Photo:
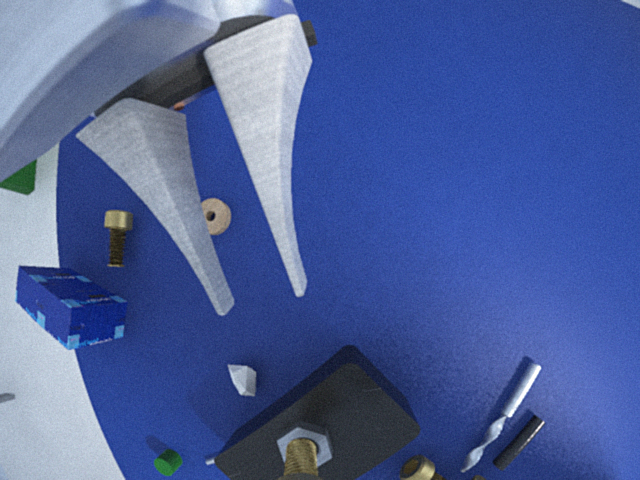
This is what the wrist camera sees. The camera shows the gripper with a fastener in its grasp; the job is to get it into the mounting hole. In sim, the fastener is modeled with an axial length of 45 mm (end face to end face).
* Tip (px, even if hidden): [301, 448]
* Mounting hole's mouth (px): [304, 450]
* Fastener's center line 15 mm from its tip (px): [300, 466]
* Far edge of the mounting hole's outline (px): [301, 460]
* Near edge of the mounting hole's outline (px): [307, 439]
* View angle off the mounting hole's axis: 36°
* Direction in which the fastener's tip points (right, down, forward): [-0.05, -0.02, 1.00]
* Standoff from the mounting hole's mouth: 11.4 mm
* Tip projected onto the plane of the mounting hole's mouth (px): [304, 437]

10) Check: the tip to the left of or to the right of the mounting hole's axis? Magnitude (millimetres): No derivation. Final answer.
2.0 mm left

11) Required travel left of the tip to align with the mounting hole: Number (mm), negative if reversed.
-2.0

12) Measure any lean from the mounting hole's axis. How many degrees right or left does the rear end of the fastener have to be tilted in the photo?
9° left.

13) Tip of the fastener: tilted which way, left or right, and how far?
9° to the left

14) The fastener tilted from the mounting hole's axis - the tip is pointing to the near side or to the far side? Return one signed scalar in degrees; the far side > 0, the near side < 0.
-5

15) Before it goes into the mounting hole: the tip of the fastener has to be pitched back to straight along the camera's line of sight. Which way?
Away from the lens

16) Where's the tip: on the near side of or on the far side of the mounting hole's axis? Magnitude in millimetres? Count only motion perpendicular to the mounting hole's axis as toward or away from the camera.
8.9 mm to the near side
